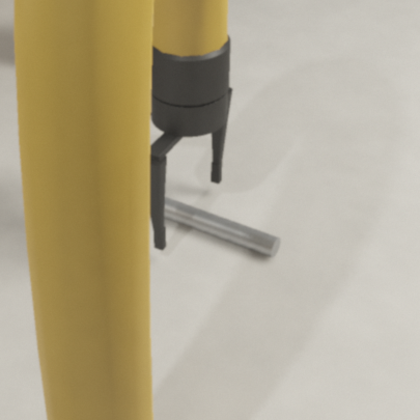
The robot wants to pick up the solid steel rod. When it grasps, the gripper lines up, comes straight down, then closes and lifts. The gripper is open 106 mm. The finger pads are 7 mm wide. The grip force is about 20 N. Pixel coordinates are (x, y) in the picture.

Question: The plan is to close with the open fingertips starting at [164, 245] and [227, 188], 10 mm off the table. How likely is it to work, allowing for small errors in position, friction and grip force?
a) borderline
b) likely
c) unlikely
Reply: a
